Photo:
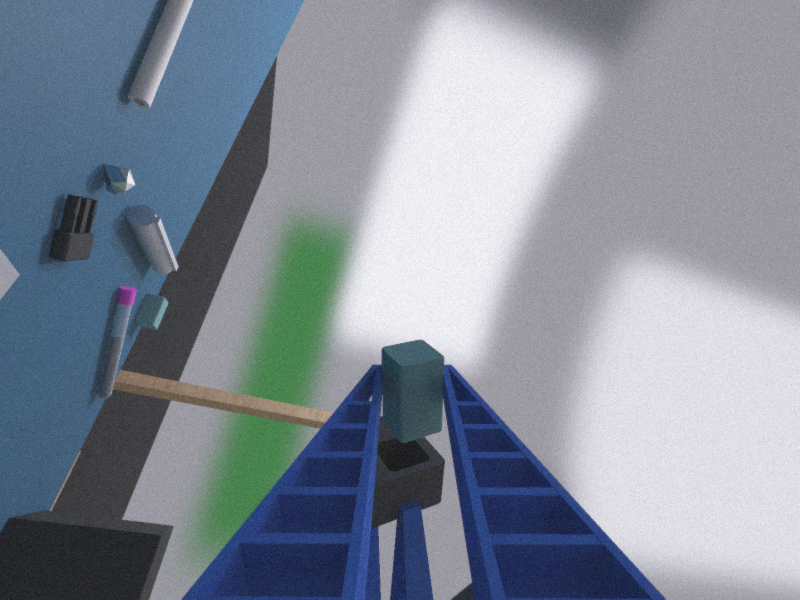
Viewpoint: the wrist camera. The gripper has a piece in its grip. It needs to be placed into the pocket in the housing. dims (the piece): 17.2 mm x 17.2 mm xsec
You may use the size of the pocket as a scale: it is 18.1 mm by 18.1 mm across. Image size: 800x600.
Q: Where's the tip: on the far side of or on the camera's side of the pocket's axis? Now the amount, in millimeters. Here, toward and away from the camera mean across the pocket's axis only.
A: 9 mm to the camera's side
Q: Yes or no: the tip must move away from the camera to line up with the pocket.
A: yes
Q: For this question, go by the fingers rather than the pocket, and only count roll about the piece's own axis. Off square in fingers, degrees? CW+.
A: -26°
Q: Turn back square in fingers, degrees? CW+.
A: +26°
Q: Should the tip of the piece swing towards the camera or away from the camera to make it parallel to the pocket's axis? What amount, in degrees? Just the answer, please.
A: 2° towards
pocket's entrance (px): (401, 451)
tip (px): (411, 424)
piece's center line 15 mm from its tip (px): (411, 388)
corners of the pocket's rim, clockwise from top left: (371, 444), (410, 433), (432, 459), (390, 472)
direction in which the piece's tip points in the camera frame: [0.00, 0.95, 0.31]
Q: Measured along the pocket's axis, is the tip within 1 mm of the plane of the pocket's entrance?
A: no
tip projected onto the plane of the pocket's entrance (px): (408, 467)
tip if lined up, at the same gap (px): (403, 410)
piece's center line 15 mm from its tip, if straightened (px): (414, 388)
